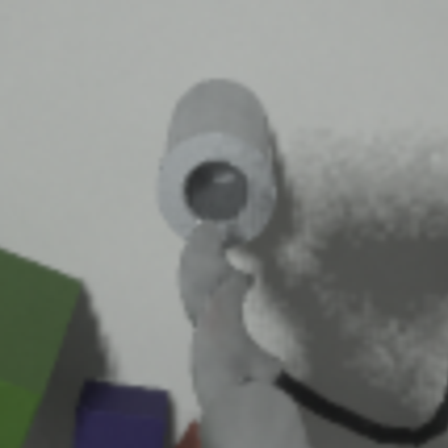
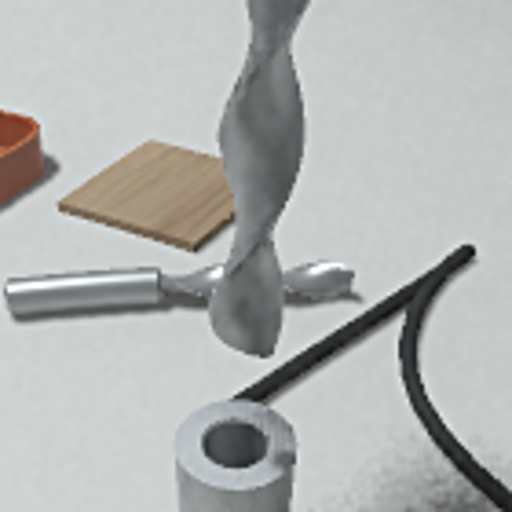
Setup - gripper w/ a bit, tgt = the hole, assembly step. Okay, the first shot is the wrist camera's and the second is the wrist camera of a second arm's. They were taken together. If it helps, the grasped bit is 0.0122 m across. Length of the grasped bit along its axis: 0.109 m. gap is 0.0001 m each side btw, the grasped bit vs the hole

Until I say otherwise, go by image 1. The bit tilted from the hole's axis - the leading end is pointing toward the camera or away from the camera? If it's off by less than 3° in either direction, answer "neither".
neither
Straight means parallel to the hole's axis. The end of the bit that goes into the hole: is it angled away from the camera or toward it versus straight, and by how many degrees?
Away from the camera, 2°
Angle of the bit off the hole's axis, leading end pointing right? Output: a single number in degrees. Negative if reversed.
-6
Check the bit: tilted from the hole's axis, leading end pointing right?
no
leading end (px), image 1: (209, 251)
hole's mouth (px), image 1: (216, 193)
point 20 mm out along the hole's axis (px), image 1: (214, 228)
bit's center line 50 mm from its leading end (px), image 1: (239, 383)
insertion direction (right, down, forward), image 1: [-0.05, -0.54, 0.84]
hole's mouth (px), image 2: (235, 442)
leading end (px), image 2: (243, 341)
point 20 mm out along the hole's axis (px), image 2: (237, 365)
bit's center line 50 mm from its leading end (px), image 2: (269, 52)
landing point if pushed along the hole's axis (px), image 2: (240, 449)
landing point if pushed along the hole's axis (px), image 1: (212, 202)
